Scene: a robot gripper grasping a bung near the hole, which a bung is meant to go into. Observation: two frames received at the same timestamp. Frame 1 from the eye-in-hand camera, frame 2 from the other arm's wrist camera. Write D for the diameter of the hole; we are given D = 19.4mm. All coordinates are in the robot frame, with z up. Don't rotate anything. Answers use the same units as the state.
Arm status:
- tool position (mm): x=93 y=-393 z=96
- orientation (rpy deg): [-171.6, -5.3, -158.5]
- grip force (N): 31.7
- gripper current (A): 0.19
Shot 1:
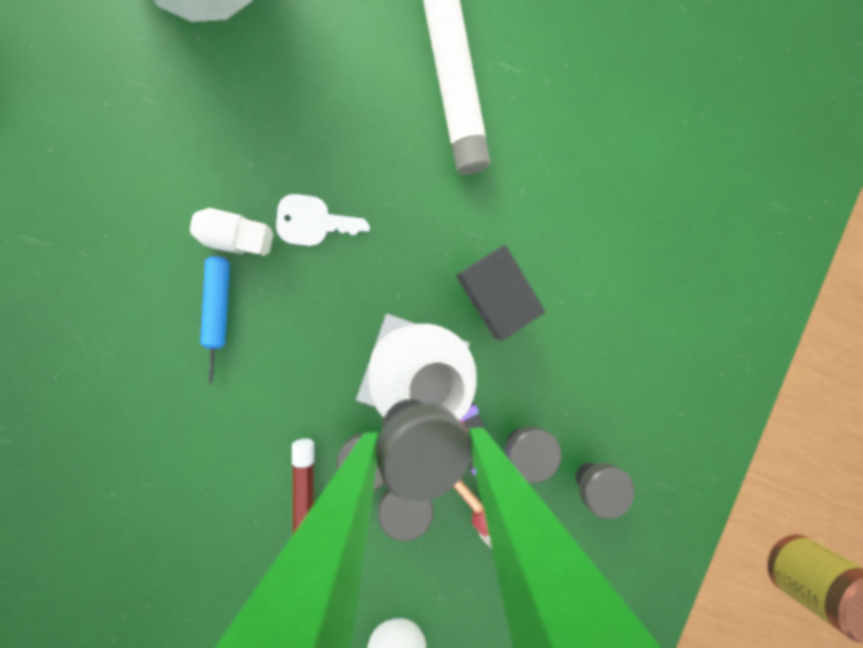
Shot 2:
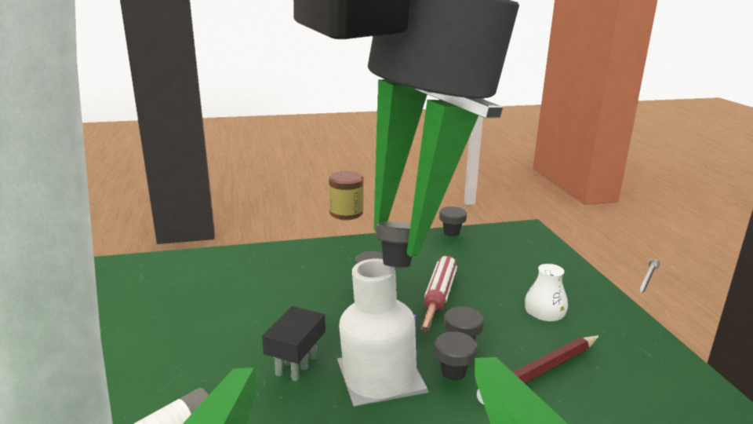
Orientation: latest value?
[-171.6, -5.3, -158.5]
